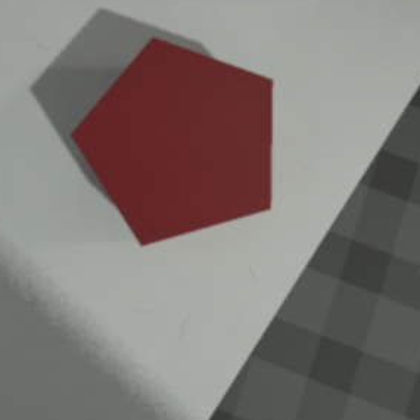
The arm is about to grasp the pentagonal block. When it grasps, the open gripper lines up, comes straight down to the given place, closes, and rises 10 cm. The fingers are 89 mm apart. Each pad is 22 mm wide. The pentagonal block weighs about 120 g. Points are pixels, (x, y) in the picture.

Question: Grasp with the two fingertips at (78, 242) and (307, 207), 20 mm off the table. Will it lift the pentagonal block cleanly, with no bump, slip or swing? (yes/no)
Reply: yes
